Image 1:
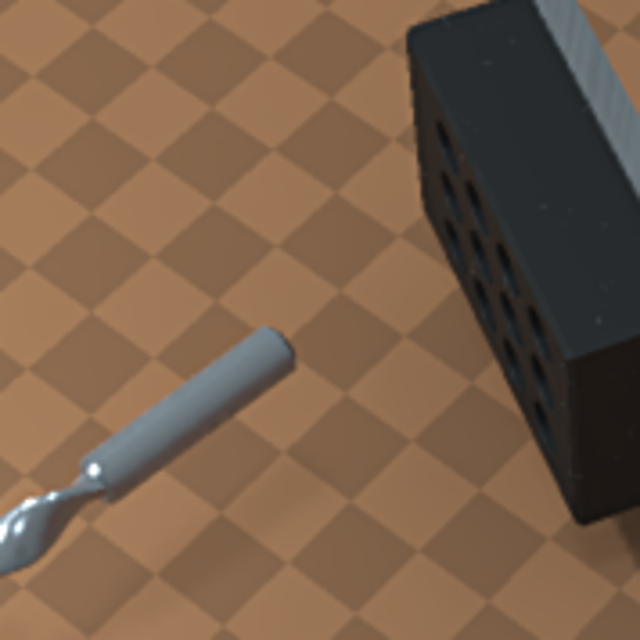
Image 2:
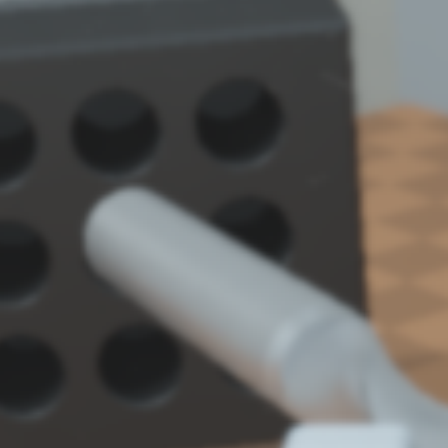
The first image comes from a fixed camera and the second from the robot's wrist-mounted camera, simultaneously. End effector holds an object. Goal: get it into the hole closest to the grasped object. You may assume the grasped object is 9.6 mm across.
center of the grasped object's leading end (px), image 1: [282, 345]
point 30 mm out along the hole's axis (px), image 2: [124, 211]
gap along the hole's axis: 41.8 mm
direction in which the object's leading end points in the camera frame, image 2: [-0.57, -0.14, 0.81]

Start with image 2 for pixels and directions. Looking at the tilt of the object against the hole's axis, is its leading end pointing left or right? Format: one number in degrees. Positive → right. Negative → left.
-20
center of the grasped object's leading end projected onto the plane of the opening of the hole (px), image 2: [115, 123]
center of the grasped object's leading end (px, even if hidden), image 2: [127, 234]
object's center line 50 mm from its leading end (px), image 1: [50, 516]
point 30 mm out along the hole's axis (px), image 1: [347, 327]
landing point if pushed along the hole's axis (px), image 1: [507, 266]
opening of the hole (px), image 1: [507, 271]
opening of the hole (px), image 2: [116, 134]
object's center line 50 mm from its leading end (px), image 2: [382, 402]

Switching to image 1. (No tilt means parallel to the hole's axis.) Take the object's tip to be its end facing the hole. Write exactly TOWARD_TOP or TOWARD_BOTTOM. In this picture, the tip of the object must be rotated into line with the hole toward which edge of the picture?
TOWARD_BOTTOM

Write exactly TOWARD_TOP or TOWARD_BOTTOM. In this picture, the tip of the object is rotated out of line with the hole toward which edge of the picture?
TOWARD_TOP
